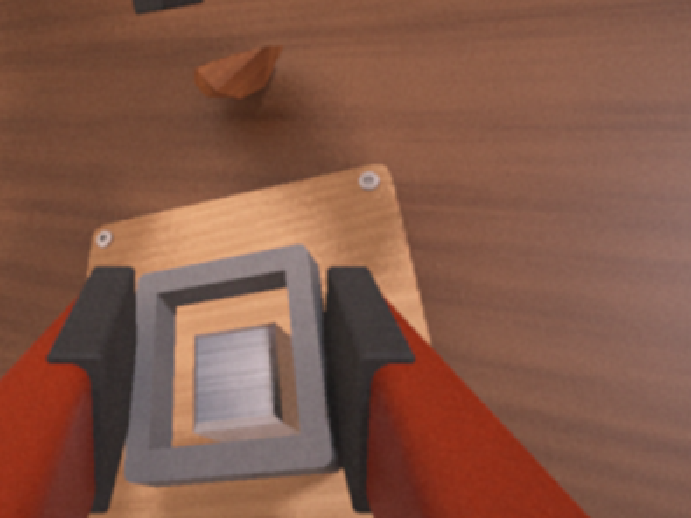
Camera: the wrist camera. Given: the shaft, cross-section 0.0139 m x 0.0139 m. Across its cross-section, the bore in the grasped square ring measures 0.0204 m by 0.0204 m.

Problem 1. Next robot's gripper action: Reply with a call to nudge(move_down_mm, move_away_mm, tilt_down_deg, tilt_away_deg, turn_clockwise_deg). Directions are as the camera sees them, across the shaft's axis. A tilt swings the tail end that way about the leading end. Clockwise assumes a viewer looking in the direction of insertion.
nudge(1.2, 2.2, 0, 0, 0)

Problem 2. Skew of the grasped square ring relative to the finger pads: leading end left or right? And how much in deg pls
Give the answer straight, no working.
22 degrees right
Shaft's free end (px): (232,374)
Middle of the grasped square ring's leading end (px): (238,367)
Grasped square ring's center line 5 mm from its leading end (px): (225,358)
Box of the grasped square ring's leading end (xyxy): [148, 259, 346, 488]
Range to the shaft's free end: 9.6 cm
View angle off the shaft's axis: 25 degrees
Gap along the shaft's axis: 4.0 mm
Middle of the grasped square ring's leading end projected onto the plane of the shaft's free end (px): (248,373)
